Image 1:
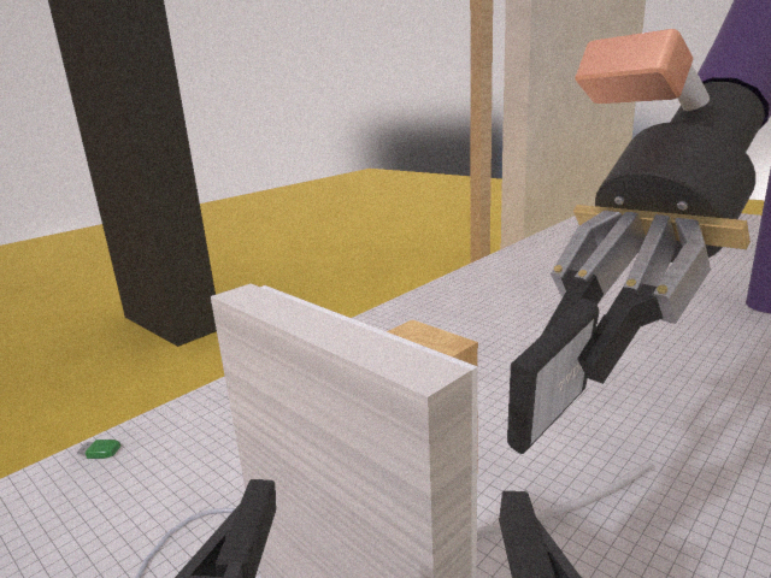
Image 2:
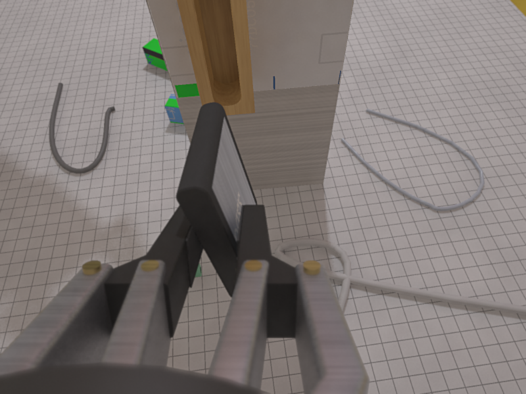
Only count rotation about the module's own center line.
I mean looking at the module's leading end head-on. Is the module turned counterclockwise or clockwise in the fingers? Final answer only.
clockwise
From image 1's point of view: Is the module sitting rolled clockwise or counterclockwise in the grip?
clockwise
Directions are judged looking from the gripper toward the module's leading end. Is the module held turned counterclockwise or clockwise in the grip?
counterclockwise
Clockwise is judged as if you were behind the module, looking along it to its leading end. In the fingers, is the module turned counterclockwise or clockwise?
counterclockwise
